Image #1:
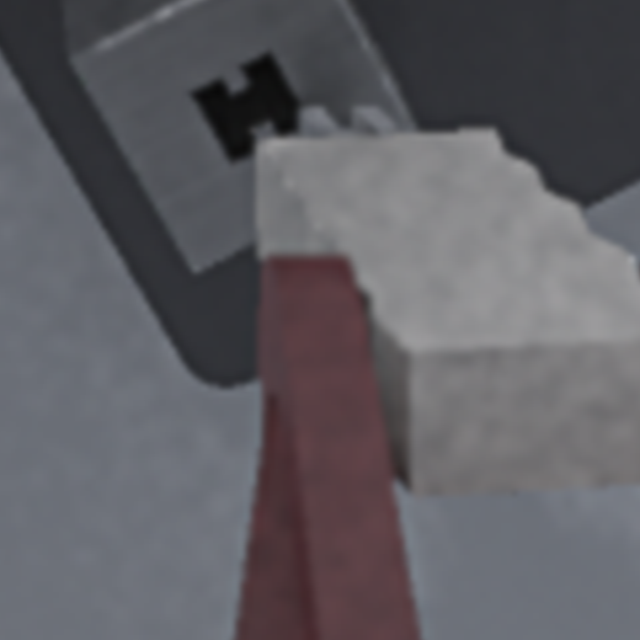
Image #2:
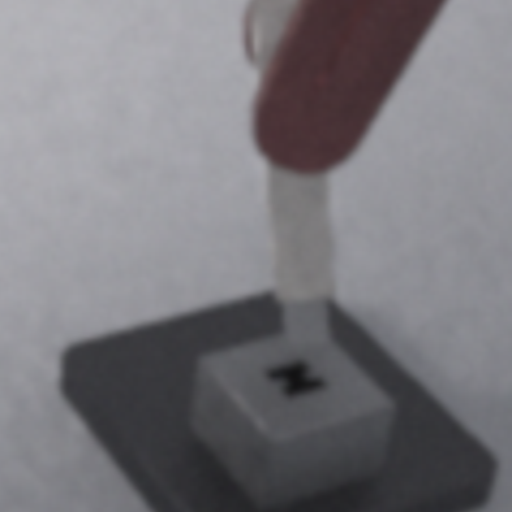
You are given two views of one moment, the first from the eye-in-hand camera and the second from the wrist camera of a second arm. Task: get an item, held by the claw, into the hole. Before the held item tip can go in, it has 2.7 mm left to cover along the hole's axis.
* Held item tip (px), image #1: (337, 145)
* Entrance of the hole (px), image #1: (251, 108)
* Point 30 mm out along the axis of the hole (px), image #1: (325, 353)
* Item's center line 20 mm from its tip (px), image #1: (415, 240)
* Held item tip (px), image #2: (306, 337)
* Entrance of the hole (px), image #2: (296, 378)
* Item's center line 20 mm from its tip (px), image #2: (297, 205)
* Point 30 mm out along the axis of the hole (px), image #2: (329, 182)
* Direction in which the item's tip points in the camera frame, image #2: [0.14, 0.80, 0.59]
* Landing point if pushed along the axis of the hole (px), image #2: (304, 353)
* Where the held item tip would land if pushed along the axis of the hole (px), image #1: (331, 127)

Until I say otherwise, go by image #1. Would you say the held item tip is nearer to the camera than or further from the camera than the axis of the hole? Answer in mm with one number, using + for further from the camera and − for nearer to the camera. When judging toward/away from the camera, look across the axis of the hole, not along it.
3.2

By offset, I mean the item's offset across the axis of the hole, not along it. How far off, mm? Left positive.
-4.9 mm

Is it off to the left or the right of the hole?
right

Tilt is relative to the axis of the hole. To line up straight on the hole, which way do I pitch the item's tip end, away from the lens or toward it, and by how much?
Toward the lens, 10°

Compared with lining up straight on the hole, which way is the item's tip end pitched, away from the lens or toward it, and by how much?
Away from the lens, 10°

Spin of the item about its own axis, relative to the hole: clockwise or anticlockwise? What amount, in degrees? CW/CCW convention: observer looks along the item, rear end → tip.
28° clockwise

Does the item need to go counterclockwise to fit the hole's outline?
Yes

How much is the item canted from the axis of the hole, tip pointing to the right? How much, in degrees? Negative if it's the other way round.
-6

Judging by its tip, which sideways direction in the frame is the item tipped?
Left
